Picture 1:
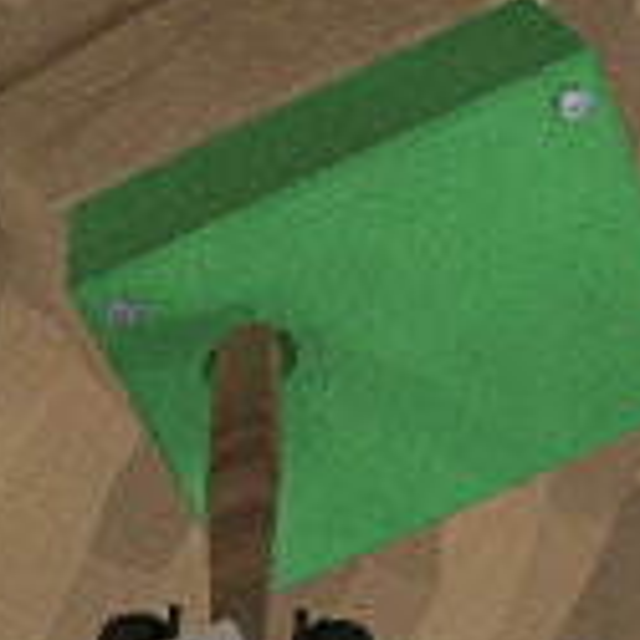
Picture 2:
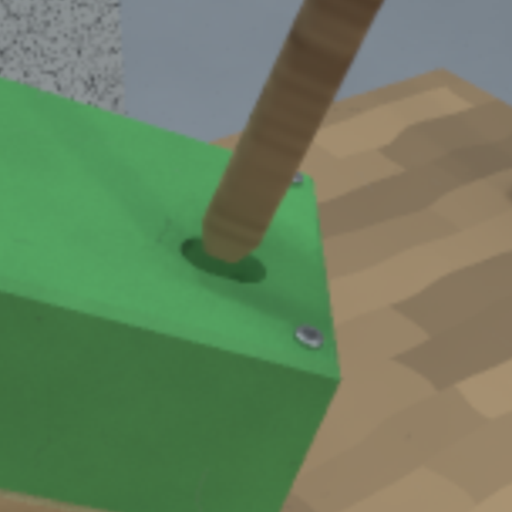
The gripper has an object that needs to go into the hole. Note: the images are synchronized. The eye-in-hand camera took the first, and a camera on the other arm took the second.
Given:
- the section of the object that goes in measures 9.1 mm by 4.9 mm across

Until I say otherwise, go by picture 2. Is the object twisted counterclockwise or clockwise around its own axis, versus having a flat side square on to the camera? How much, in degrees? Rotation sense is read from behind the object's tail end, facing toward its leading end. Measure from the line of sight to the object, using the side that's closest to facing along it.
14 degrees counterclockwise
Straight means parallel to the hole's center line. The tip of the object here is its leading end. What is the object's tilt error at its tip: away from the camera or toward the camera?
The tip is off by 2° away from the camera.
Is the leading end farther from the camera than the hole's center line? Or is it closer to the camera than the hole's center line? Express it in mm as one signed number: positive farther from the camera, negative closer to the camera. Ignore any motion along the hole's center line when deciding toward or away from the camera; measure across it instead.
-6.8
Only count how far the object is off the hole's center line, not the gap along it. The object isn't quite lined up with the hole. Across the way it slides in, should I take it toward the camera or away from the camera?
away
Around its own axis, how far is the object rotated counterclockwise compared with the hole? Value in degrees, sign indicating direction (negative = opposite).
-1
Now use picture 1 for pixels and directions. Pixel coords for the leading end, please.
(247, 333)
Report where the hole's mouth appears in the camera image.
(250, 363)
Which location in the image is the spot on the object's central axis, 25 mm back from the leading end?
(245, 410)
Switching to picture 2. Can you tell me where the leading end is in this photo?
(220, 253)
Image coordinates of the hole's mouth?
(223, 260)
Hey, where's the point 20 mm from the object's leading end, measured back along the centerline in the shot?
(275, 140)
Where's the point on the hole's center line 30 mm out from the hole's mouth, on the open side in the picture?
(288, 81)
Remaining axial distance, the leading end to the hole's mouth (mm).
4.9 mm
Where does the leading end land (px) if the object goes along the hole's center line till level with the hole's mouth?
(211, 280)
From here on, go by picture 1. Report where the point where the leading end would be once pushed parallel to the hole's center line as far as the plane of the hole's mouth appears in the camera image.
(244, 319)
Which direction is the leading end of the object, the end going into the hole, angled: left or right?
right
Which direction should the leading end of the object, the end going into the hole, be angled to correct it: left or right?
left
